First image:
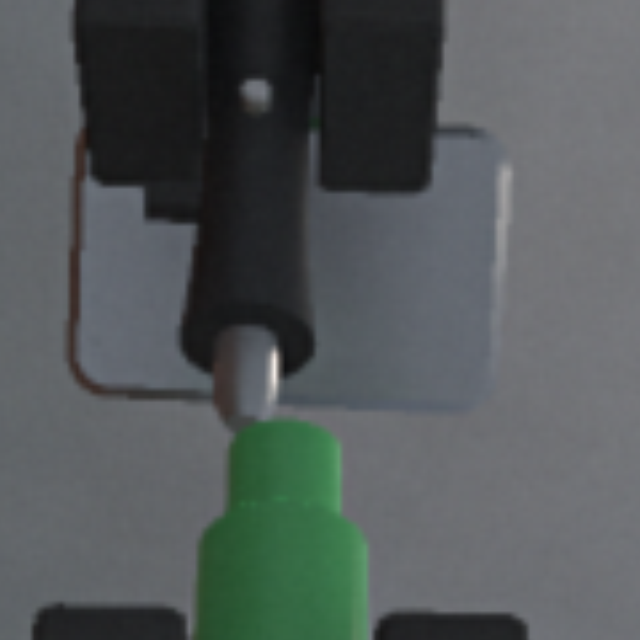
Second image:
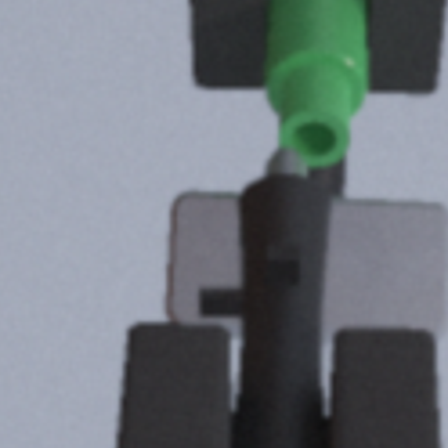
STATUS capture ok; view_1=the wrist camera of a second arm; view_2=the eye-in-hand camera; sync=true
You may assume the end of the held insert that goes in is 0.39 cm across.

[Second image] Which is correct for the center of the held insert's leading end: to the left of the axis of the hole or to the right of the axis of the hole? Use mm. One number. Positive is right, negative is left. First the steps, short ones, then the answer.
Tip at x=285, y=154, hole at x=314, y=139
Gap along the axis ≈ 2.7 mm
Pushed straight in, it lands at x=286, y=135
Its miss has a component of 27.5 px left
Scale that way ≈ 10.6 px/mm
Offset = 27.5 / 10.6 = 2.6 mm
So: -2.6
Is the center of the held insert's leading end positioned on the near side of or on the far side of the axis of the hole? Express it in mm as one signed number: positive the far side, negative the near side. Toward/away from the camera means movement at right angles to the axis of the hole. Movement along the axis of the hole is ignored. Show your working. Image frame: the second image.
Tip at x=285, y=154, hole at x=314, y=139
Gap along the axis ≈ 2.7 mm
Pushed straight in, it lands at x=286, y=135
Its miss has a component of 3.1 px to the near side
Scale that way ≈ 8.11 px/mm
Offset = 3.1 / 8.11 = 0.4 mm
So: -0.4
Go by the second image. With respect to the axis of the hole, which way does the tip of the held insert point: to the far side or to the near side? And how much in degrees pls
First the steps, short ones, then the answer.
If it were straight, the held insert would be seen about 41° from end-on
It's seen about 48° from end-on
Its back end leans 48 - 41 = 7° to the far side, so its tip points to the near side
So: 7° to the near side
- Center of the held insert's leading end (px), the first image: x=243, y=425
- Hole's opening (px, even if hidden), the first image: x=284, y=456
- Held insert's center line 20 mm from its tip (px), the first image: x=255, y=171
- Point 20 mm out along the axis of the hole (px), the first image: x=289, y=221
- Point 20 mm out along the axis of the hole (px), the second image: x=310, y=293
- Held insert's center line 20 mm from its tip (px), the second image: x=281, y=330
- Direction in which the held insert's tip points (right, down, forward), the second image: [0.01, -0.80, 0.59]
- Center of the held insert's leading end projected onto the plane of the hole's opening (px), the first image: x=241, y=459
